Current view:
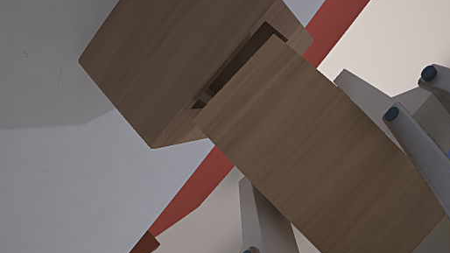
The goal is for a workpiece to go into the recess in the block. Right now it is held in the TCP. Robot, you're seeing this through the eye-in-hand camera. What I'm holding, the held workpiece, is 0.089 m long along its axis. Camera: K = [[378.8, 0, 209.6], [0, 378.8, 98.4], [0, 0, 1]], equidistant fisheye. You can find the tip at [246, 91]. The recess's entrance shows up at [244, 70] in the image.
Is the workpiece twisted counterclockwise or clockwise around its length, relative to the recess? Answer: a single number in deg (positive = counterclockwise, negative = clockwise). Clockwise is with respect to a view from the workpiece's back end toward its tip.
-12
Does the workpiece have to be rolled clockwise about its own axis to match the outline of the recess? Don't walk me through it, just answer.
no
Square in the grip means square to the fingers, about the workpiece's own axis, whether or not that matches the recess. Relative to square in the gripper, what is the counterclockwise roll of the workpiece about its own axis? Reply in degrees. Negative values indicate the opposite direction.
-12
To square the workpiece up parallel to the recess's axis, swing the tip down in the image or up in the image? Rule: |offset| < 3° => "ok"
ok
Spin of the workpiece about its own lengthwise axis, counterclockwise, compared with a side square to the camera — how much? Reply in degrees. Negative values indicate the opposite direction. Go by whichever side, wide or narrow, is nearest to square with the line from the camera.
-2
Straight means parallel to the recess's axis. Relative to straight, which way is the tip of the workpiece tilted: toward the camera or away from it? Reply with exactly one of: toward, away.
away
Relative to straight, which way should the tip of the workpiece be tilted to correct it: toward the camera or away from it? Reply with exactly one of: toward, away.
toward
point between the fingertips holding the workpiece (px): [307, 141]
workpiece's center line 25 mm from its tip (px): [289, 131]
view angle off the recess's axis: 74°
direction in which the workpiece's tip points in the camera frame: [-0.66, -0.65, 0.39]
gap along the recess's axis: 8.2 mm
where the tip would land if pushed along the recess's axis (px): [232, 78]
